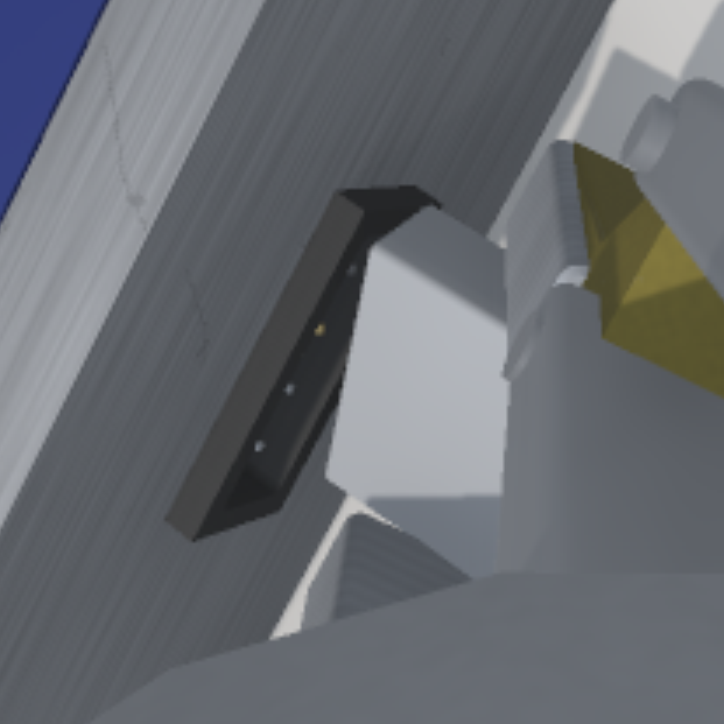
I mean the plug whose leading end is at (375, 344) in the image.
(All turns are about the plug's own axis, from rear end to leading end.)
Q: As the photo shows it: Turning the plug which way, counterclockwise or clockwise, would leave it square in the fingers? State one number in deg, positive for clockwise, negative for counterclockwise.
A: 26

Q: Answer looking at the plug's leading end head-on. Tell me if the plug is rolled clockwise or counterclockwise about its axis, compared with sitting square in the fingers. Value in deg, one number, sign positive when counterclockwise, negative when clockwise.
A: -26

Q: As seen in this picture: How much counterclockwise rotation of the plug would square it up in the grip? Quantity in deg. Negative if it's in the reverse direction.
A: -26
